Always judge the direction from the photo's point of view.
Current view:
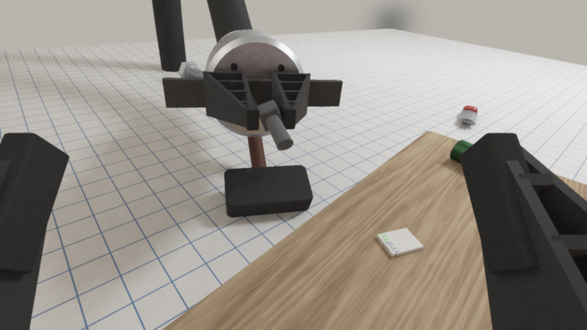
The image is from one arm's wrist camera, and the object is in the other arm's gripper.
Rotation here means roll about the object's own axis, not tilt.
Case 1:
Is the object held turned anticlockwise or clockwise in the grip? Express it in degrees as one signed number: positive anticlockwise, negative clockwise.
21

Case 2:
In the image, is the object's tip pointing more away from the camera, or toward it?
toward

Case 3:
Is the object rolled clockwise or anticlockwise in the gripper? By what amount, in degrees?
anticlockwise, 21 deg
